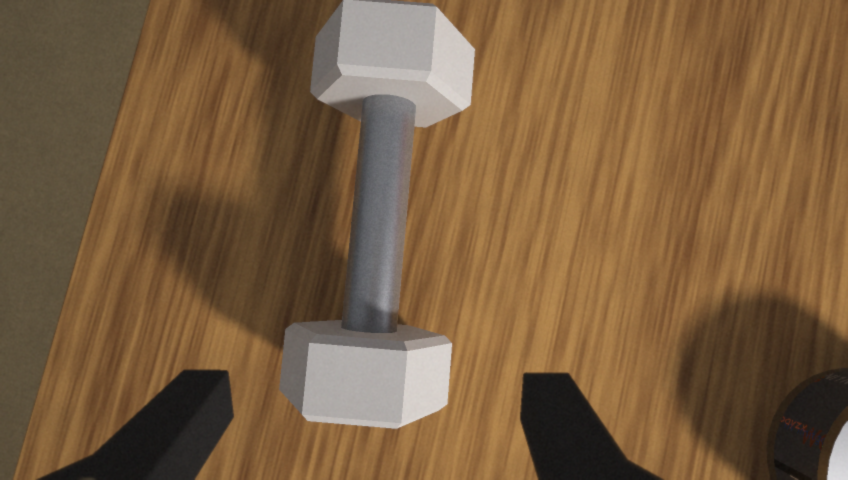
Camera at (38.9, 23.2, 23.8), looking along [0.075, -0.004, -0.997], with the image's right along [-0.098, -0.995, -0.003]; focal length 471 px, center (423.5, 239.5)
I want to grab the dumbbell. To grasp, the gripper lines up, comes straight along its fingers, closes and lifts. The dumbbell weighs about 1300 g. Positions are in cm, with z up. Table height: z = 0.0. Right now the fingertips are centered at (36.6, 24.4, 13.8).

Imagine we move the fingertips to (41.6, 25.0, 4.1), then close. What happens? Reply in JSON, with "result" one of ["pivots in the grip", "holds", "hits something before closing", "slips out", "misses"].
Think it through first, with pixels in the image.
Open fingertips: (305, 216) and (448, 217)
Their height above the table: 4.1 cm
Way in: clear.
The fingers overlap it by 0.4 cm from their tips.
They meet a corner or a slope.
That's too steep for friction to hold.
Answer: {"result": "slips out"}
